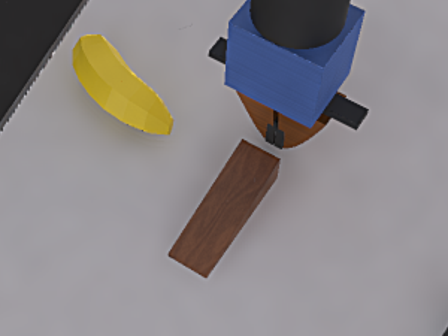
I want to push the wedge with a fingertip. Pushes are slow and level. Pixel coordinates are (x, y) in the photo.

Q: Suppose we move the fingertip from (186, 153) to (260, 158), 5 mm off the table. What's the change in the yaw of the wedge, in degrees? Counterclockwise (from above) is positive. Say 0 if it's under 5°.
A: -35
